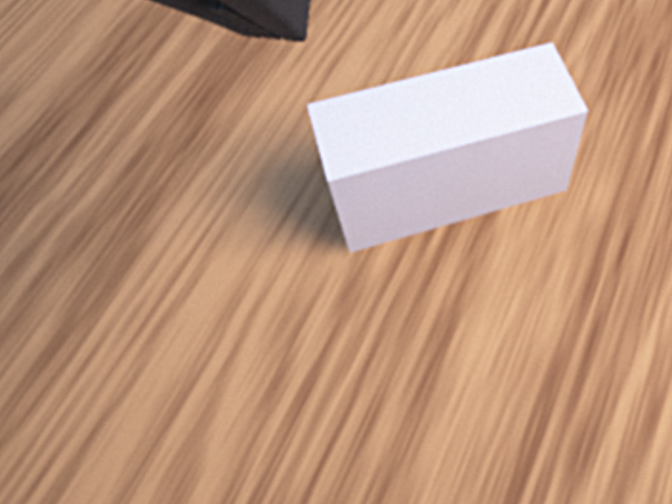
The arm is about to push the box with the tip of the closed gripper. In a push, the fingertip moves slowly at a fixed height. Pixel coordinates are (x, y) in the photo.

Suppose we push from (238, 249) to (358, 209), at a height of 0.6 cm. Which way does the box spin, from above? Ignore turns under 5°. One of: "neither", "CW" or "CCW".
neither
